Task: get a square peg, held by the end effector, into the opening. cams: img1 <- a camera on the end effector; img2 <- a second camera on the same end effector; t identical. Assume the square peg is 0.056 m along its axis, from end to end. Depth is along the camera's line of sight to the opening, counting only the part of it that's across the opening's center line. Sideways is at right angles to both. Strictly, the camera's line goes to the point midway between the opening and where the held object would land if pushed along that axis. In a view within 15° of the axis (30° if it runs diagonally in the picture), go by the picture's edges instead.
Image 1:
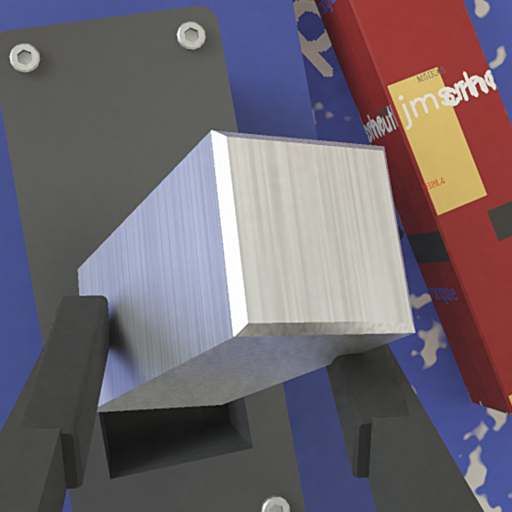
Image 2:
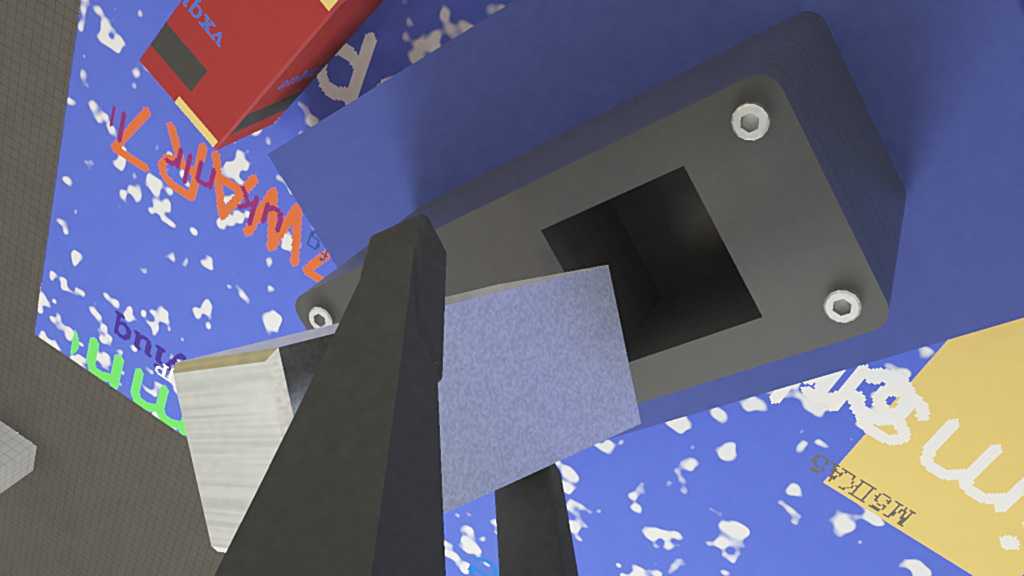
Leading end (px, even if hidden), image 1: (148, 339)
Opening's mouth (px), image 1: (170, 391)
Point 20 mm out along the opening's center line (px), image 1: (179, 407)
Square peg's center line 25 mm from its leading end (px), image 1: (209, 300)
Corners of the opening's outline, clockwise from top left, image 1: (84, 333), (228, 306), (253, 448), (110, 479)
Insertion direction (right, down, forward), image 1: [-0.17, 0.04, 0.99]
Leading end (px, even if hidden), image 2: (569, 348)
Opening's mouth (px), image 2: (648, 272)
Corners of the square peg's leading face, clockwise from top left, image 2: (507, 289), (608, 272), (637, 413), (534, 417)
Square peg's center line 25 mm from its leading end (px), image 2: (445, 390)
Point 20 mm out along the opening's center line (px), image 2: (608, 331)
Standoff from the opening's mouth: 13.5 mm
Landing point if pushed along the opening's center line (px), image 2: (598, 309)
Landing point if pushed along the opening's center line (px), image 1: (144, 334)

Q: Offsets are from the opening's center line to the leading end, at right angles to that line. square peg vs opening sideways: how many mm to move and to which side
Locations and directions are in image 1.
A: 4.5 mm, right

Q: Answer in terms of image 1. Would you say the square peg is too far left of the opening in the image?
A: Yes

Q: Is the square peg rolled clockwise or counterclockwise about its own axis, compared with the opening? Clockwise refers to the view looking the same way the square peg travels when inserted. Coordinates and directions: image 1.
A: Clockwise

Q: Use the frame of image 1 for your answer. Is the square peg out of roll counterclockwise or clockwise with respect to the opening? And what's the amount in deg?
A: 8 degrees clockwise

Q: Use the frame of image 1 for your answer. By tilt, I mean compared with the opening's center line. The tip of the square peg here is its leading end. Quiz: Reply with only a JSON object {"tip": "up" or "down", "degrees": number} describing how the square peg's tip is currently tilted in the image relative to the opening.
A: {"tip": "down", "degrees": 16}

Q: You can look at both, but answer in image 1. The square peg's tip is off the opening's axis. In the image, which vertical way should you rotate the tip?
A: Up

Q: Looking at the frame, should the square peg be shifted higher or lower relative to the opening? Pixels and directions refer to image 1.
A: Lower

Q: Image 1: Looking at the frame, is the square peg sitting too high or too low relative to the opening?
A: Too high

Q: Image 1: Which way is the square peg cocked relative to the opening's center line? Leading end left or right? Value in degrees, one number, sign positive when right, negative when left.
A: -17

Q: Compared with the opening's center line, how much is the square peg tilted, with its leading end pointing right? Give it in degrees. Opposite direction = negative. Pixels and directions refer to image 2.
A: 23
